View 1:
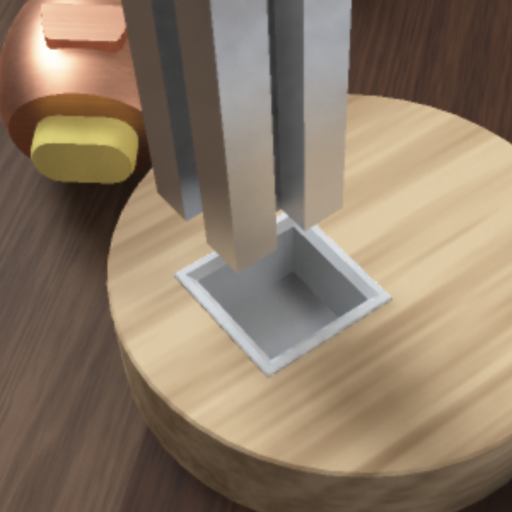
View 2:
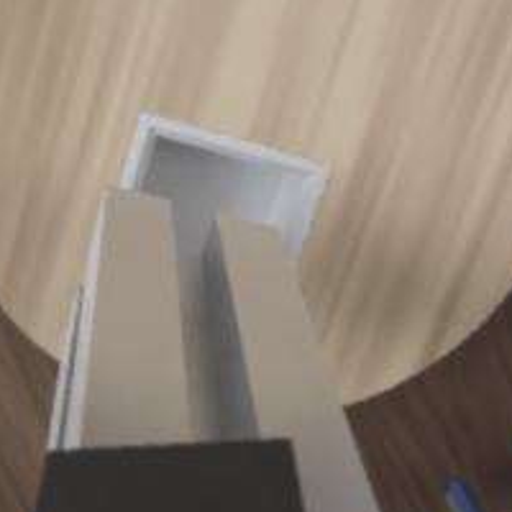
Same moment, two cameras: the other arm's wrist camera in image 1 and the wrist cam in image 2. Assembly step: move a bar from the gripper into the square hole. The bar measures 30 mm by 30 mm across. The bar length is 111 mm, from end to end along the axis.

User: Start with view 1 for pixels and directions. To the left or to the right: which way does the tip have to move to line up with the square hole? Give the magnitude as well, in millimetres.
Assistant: right, 7 mm
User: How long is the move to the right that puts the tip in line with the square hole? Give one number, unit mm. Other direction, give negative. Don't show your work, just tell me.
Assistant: 7
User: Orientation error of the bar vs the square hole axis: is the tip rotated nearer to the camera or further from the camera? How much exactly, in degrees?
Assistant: further, 2 degrees
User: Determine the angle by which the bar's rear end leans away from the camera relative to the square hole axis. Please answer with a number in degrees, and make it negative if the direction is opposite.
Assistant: -2
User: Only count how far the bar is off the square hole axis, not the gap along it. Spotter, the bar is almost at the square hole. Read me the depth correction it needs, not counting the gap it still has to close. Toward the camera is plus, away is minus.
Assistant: +4 mm
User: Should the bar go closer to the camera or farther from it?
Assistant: Closer
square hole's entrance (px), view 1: [282, 285]
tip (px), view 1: [249, 200]
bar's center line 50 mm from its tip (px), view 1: [235, 11]
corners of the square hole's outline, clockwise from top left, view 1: [196, 275], [293, 221], [369, 294], [270, 355]
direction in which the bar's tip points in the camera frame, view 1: [-0.03, 0.49, 0.87]
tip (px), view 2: [169, 284]
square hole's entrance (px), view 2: [208, 229]
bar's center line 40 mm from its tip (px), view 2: [177, 409]
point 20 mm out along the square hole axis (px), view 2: [215, 267]
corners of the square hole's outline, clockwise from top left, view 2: [156, 137], [305, 179], [257, 316], [114, 278]
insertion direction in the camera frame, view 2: [-0.03, -0.29, 0.96]
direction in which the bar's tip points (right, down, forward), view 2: [-0.04, -0.32, 0.95]
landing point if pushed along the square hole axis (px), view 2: [166, 235]
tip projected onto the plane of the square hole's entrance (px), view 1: [252, 272]
